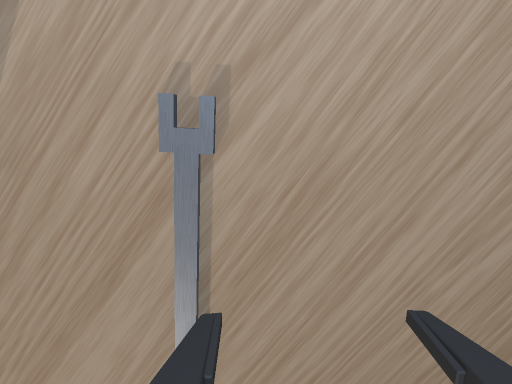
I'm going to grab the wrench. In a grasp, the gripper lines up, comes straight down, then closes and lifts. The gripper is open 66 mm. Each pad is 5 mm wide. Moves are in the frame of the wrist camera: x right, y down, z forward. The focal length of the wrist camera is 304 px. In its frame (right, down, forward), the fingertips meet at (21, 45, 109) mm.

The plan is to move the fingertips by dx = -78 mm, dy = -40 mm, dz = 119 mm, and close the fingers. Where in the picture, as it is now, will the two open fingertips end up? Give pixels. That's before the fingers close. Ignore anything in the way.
(135, 198) and (224, 197)

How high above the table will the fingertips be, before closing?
7 mm

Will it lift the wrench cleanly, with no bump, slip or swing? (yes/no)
yes

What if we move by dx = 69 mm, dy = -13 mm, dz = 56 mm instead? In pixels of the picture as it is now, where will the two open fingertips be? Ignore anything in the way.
(361, 251) and (481, 250)

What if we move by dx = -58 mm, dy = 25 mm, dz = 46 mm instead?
(118, 330) and (248, 328)
